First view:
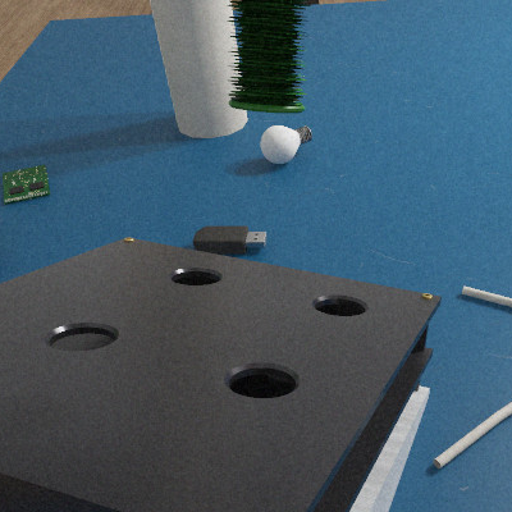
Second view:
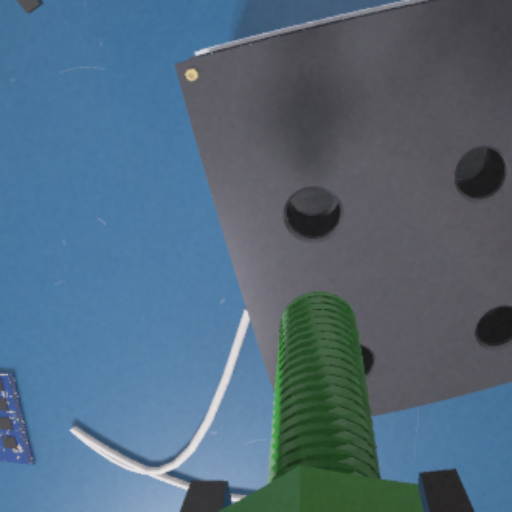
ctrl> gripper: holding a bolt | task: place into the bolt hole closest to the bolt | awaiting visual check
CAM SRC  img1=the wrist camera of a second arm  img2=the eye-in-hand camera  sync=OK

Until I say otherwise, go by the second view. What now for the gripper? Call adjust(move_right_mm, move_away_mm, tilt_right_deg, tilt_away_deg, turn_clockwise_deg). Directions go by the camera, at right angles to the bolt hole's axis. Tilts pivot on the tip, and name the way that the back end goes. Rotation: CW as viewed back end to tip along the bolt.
adjust(0.2, 0.0, 0, 0, 0)
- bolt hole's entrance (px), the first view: (262, 379)
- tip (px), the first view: (266, 109)
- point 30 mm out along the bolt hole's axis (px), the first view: (263, 289)
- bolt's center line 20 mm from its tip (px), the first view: (268, 17)
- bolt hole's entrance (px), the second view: (313, 215)
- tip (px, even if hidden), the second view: (318, 322)
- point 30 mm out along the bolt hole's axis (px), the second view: (315, 247)
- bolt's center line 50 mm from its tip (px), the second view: (323, 462)
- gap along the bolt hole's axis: 78.2 mm
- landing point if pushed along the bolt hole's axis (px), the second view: (313, 215)
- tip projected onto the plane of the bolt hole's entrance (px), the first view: (263, 379)
